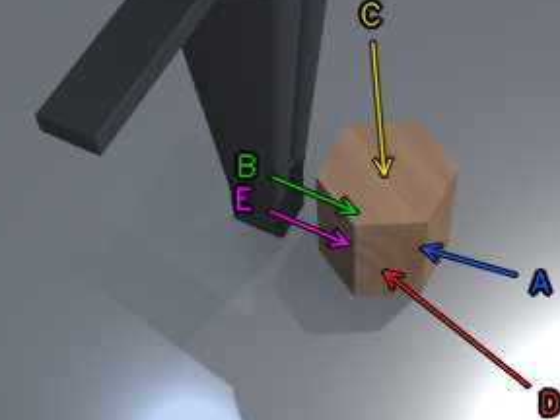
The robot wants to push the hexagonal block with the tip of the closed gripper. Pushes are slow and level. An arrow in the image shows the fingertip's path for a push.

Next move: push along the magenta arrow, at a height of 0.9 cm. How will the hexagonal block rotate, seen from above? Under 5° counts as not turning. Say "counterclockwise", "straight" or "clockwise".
counterclockwise

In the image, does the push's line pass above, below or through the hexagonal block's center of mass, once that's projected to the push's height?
Below it

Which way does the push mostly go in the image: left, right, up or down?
right

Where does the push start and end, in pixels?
From [269, 210] to [347, 244]
